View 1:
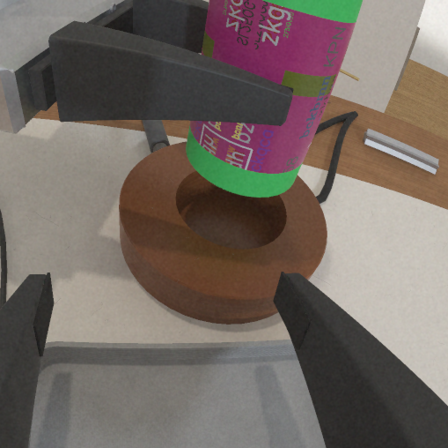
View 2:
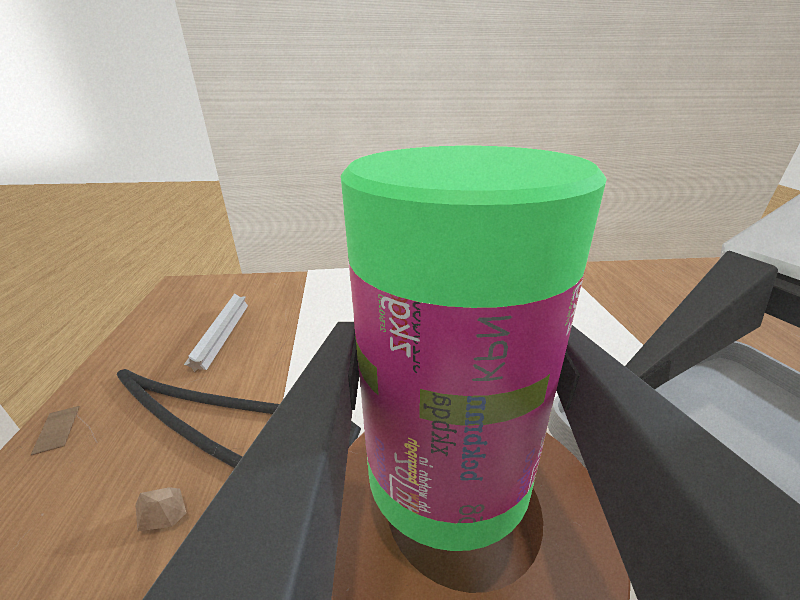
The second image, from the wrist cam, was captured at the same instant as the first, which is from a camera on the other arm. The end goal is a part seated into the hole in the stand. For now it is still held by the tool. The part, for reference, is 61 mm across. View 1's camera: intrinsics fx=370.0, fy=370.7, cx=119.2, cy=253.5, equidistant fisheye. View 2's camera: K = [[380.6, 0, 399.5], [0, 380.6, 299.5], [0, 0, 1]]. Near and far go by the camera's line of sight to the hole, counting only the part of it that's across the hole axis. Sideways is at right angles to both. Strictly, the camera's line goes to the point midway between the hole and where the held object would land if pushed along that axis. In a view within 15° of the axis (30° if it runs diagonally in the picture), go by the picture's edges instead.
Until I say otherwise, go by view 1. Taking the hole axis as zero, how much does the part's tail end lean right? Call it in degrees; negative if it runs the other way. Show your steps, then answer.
Lower end at (241, 159)
50 mm back along its center line: (265, 76)
If it were straight, that would be at (260, 76)
The difference has a component of 4.5 px right
At about 2.19 px/mm, that's 4.5 / 2.19 = 2.1 mm
Its tail end leans asin(2.1 / 50) = 2° that way, so its lower end points left
=> 2
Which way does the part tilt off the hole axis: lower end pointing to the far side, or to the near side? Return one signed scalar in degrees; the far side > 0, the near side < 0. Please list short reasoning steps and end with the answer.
Lower end at (241, 159)
50 mm back along its center line: (265, 76)
If it were straight, that would be at (260, 76)
The difference has a component of 0.8 px to the far side
At about 0.83 px/mm, that's 0.8 / 0.83 = 1.0 mm
Its tail end leans asin(1.0 / 50) = 1° that way, so its lower end points to the near side
=> -1
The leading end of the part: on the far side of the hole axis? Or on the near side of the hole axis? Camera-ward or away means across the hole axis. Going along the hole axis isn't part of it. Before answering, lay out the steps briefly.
View 1: lower end at (241, 159), hole at (232, 203)
View 2: lower end at (448, 469), hole at (462, 502)
Let g be the gap along the axis, d the offset away from view 1's camera, and s the offset to the right in view 1
s ≈ -1.6 mm
In view 1 it looks 23.8 mm out along the axis: 0.73 g + 0.68 d = 23.8
In view 2 it looks -7.4 mm across the axis (right is positive): -0.96 d - 0.28 s = -7.4
Solving: g = 25.0 mm, d = 8.2 mm
=> far side
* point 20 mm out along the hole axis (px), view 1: (239, 176)
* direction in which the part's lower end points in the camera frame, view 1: [-0.02, 0.60, 0.80]
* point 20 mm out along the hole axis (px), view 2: (467, 473)
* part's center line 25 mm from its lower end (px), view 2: (450, 423)
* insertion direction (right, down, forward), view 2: [0.00, 0.85, 0.53]
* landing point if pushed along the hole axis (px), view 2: (444, 506)
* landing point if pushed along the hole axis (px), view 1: (232, 193)
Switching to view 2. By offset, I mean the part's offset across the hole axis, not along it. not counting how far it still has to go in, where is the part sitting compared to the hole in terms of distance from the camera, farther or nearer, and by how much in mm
nearer, 3.5 mm
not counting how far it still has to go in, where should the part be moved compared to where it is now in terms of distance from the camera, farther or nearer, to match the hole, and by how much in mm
farther, 3.5 mm
